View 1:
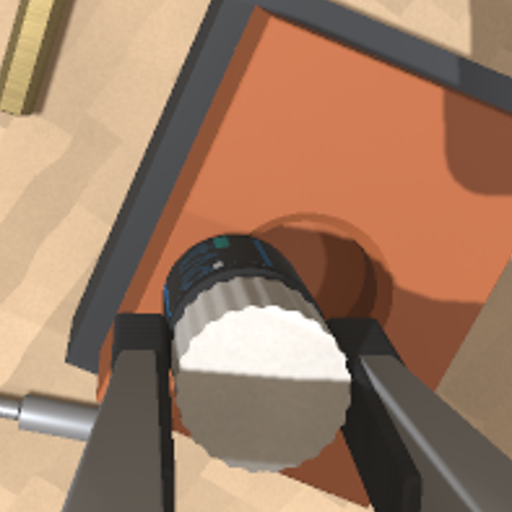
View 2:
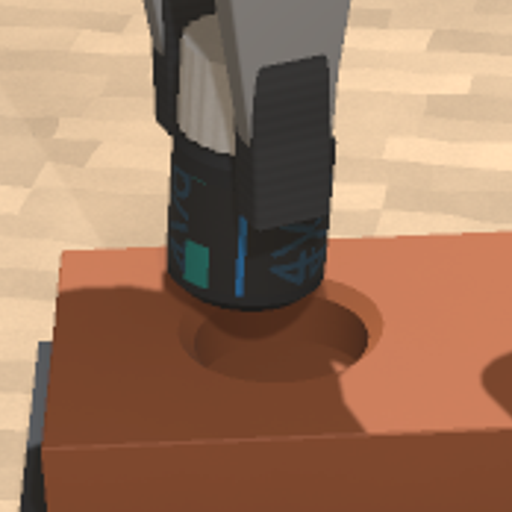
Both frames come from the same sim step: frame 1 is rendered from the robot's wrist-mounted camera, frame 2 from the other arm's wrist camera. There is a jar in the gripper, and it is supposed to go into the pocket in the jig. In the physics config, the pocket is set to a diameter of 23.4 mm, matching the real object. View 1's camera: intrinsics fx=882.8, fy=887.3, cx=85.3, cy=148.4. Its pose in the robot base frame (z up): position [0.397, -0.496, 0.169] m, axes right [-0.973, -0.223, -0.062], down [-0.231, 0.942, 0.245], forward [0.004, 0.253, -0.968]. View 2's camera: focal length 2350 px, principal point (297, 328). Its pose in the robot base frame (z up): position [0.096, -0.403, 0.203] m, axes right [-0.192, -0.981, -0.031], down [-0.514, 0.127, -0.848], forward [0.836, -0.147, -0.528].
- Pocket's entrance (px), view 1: (304, 296)
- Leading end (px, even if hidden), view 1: (230, 298)
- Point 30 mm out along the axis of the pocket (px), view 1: (347, 393)
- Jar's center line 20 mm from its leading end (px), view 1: (246, 343)
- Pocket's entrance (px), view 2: (280, 326)
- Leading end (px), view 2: (244, 279)
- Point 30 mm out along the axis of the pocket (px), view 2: (272, 125)
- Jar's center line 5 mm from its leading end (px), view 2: (246, 247)
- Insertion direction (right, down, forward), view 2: [0.03, 0.85, 0.53]
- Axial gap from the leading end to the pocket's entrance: 1.1 mm
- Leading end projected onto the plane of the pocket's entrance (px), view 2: (244, 286)
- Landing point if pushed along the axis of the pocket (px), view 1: (229, 295)

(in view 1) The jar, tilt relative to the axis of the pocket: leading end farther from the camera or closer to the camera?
Farther

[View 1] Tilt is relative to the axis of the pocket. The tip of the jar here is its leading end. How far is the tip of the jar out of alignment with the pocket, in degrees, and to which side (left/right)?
2.5 degrees, left

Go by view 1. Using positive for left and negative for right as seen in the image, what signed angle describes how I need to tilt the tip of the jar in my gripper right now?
-2.5°
